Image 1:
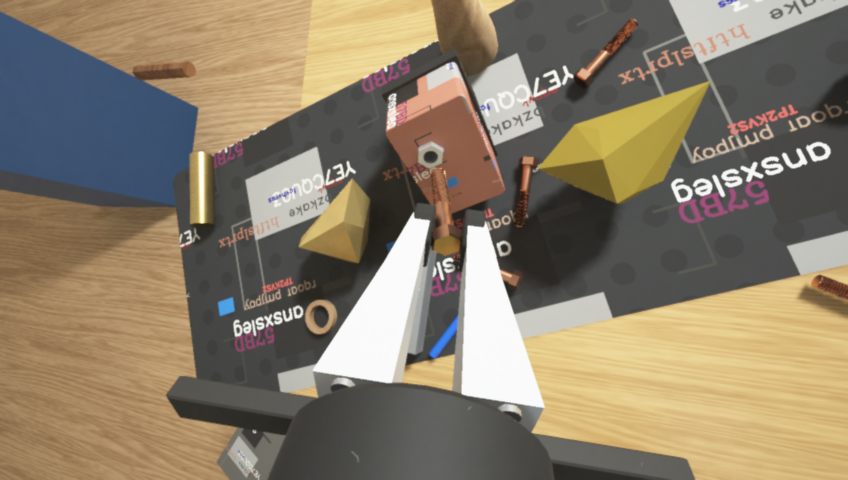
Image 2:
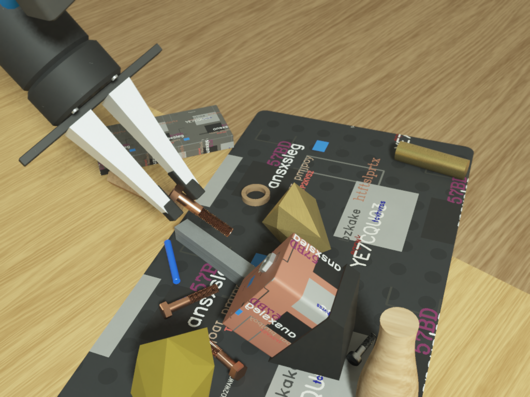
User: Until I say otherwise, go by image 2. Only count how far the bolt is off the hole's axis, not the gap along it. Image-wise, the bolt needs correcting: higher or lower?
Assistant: Lower
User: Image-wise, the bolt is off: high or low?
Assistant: High
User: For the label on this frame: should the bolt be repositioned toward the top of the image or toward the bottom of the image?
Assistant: Bottom
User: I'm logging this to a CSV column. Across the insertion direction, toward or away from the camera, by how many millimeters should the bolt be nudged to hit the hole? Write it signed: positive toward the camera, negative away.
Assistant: -13.2
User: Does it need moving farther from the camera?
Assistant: Yes.
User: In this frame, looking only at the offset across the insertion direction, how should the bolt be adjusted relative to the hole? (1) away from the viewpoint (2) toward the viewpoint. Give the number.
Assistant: 1
